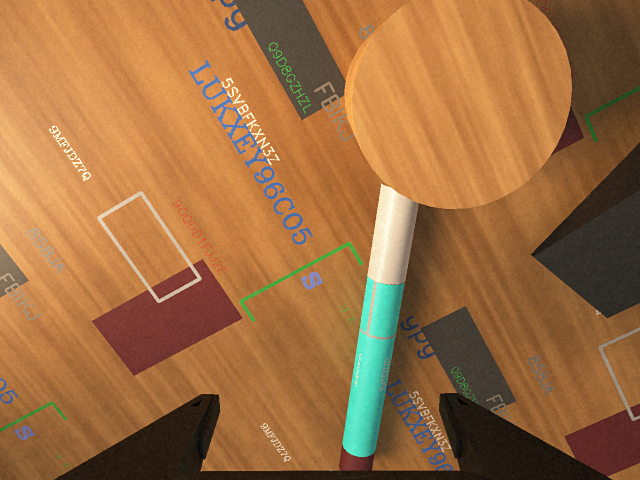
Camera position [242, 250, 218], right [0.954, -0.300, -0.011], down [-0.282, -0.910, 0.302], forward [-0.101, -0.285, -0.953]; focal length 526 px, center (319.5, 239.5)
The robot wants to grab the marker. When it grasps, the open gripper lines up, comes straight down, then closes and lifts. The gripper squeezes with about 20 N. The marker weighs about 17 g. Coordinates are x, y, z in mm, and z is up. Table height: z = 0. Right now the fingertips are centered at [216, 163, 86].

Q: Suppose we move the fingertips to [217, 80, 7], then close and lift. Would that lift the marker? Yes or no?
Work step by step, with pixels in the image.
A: Open fingertips: [314, 445] and [447, 444]
Their height above the table: 7 mm
Way in: clear.
The fingers overlap it by 10 mm from their tips.
Width at the pads: 15 mm
Once gripped, the pads press on it head-on.
Weight: about 17 g
Center of mass: [376, 338], 58 mm horizontally from the middle of where it's gripped
The pads can hold that.
Answer: Yes

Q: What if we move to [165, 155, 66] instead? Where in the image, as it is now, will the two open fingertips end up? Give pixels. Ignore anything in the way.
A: [100, 424] and [286, 424]

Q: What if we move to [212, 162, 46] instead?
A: [229, 341] and [404, 340]

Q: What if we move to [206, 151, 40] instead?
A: [228, 362] and [396, 361]

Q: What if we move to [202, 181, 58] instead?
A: [179, 318] and [369, 317]

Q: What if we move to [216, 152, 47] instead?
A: [250, 363] and [424, 362]

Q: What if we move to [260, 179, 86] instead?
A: [348, 312] and [582, 310]
